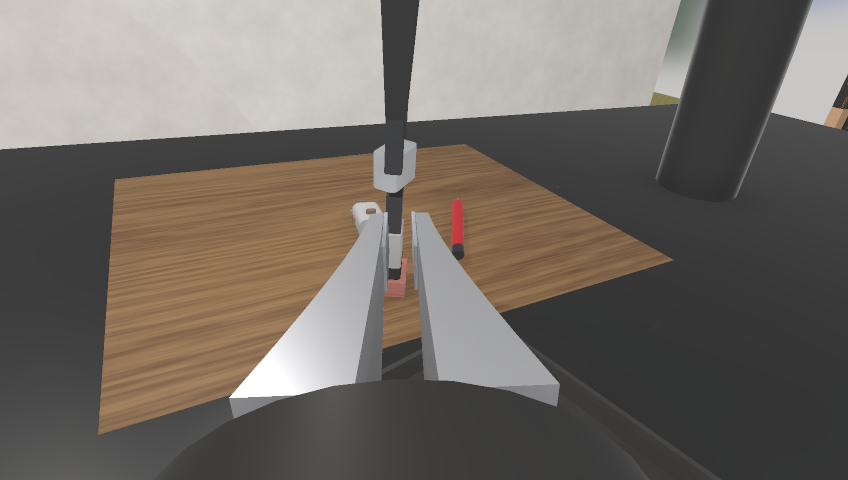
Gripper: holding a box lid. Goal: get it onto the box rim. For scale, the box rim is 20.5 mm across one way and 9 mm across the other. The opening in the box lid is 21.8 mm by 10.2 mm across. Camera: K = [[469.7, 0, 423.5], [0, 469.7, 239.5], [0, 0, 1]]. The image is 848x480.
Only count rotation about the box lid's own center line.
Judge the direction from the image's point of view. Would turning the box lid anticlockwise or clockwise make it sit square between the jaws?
anticlockwise
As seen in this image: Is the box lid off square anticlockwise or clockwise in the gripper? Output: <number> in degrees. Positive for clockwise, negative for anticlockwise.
26
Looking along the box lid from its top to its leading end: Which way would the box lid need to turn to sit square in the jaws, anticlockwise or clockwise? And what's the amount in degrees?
anticlockwise, 26 deg
